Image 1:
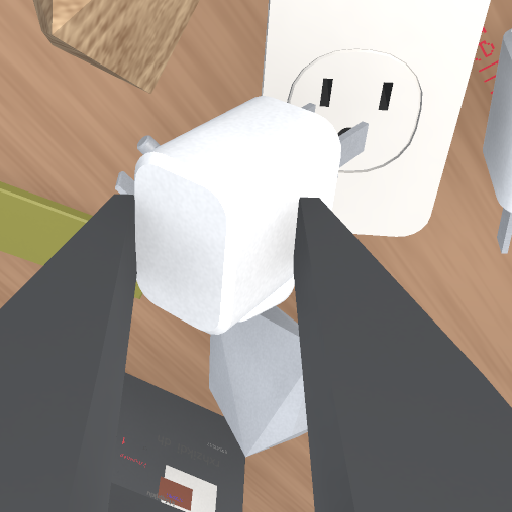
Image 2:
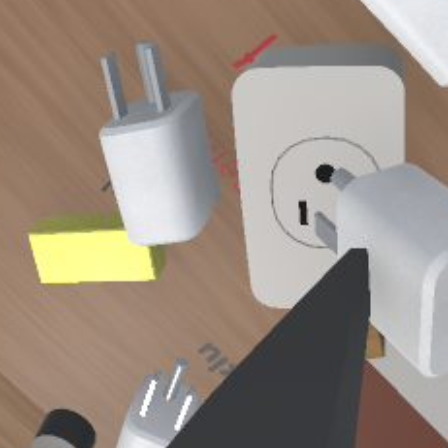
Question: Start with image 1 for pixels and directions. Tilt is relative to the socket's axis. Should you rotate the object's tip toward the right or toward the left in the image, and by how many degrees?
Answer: Toward the left, 31.8°

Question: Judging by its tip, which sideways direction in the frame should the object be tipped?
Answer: Left

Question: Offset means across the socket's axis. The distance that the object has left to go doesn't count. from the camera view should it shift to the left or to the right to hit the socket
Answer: to the right

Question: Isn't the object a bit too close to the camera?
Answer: No

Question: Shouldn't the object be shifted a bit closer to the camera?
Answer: Yes

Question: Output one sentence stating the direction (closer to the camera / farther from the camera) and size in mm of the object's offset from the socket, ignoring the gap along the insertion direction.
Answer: The object is 2.1 mm farther from the camera.

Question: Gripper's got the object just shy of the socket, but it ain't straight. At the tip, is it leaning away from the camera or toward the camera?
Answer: Away
